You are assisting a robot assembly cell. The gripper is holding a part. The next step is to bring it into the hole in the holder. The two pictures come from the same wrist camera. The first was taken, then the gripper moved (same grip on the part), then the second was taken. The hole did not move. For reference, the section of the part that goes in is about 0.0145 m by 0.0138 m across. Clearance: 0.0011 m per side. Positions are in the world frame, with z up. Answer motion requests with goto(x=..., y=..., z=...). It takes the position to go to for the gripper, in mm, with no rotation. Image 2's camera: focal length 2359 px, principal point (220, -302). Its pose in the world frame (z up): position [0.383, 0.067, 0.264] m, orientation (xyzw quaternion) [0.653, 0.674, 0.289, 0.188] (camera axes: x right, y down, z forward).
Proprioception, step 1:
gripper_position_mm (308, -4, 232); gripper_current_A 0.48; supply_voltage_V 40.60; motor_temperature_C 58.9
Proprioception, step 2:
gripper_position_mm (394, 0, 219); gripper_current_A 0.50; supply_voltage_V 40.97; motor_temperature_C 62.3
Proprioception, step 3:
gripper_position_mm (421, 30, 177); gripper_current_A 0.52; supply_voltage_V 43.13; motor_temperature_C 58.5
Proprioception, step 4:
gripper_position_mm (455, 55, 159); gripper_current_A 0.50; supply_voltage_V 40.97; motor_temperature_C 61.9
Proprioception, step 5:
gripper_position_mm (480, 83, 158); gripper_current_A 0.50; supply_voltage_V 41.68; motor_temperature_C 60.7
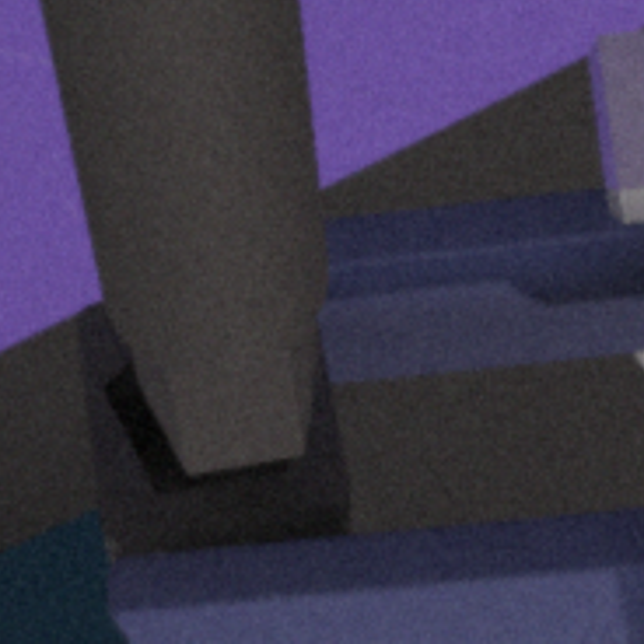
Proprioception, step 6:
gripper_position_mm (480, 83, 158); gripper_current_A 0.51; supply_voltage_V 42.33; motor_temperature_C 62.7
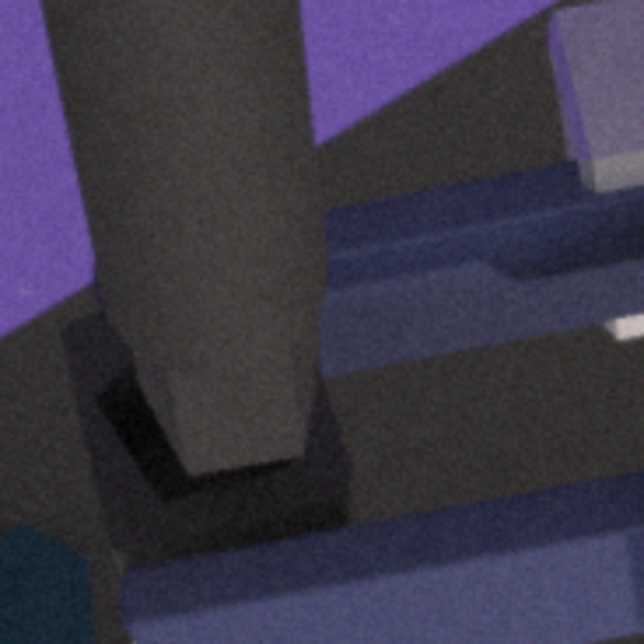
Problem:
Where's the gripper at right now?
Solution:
(480, 83, 158)

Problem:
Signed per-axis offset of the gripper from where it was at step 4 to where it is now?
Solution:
(25, 28, -1)

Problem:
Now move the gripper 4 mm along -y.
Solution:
goto(x=480, y=79, z=158)
